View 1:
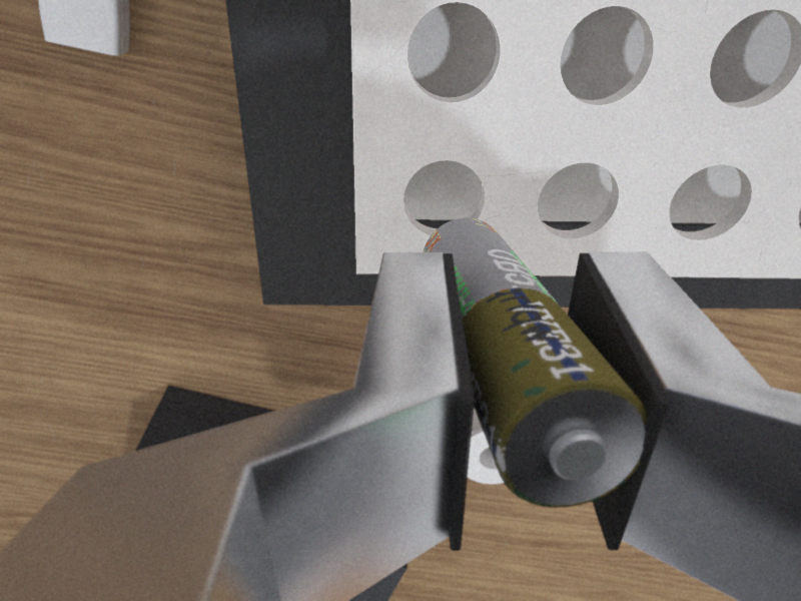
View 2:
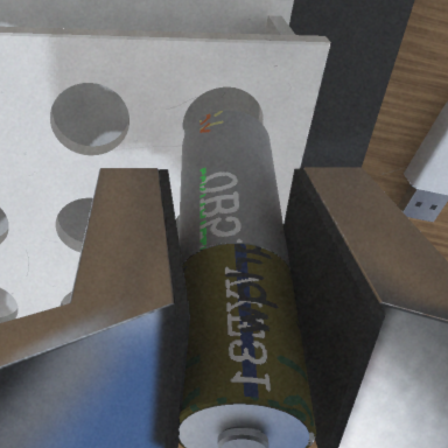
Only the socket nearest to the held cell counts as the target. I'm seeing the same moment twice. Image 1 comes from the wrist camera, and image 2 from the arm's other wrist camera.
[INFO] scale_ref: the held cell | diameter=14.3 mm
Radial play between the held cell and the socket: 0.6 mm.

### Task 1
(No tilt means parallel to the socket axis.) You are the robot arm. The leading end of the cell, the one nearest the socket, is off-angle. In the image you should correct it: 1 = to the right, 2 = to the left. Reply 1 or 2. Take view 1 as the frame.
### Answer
1

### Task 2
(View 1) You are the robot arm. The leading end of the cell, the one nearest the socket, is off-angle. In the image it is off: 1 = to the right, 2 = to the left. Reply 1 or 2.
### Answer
2

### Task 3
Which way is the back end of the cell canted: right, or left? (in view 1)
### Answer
It's canted right.

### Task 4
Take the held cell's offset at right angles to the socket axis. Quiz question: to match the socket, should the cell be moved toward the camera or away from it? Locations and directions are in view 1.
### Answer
Toward it

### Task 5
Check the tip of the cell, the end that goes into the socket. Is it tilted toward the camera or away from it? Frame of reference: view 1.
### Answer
Away from it

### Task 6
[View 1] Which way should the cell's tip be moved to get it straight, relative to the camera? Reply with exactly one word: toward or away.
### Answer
toward

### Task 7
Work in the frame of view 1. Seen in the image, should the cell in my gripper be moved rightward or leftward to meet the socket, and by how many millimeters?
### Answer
Leftward, 0.9 mm

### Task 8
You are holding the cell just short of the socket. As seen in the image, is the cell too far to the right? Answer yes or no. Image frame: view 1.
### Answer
Yes
